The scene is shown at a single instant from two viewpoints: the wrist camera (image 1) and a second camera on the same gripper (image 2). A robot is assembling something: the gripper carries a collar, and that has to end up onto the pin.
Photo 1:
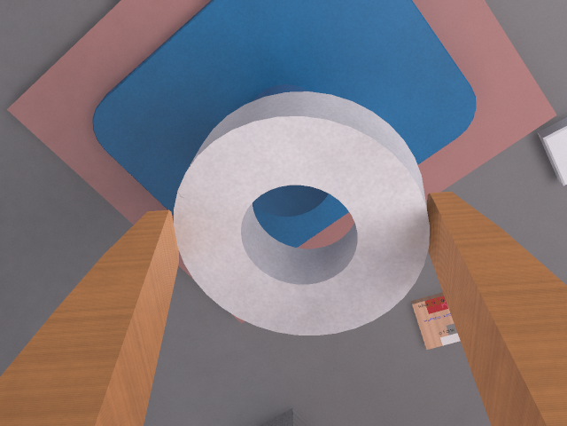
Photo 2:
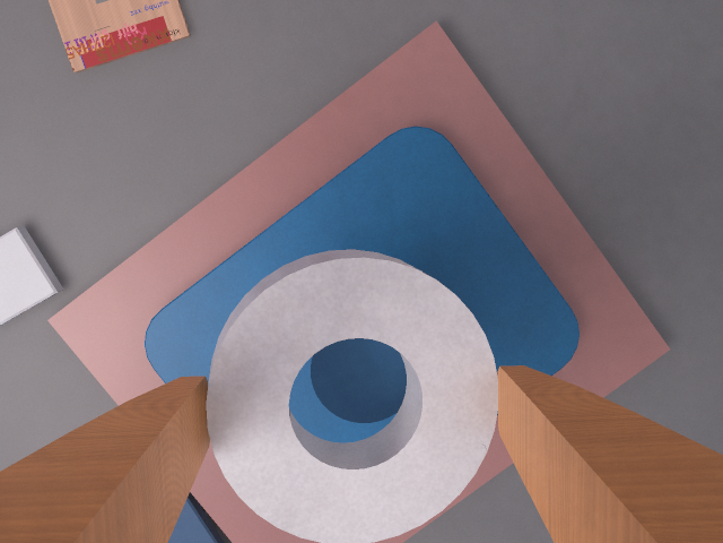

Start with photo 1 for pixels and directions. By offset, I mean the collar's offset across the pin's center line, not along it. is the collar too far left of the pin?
no
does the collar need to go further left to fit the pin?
yes
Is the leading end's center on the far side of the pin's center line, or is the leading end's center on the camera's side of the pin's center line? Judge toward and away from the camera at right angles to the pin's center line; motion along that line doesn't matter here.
Far side
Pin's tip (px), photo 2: (364, 370)
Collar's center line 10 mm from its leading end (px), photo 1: (300, 226)
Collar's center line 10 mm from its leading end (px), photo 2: (353, 397)
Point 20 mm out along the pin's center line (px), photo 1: (287, 215)
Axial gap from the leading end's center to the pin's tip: 13.2 mm
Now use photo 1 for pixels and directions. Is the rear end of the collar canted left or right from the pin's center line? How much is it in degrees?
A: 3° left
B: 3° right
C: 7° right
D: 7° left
D
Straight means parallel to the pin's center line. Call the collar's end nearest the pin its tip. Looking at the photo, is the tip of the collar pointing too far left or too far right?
It's pointing too far right.
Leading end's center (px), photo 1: (304, 203)
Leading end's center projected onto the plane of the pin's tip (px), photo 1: (303, 178)
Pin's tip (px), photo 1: (286, 175)
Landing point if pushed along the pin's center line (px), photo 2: (346, 366)
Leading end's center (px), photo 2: (346, 383)
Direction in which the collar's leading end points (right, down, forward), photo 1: [0.12, -0.50, 0.86]
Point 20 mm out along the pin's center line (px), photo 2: (367, 397)
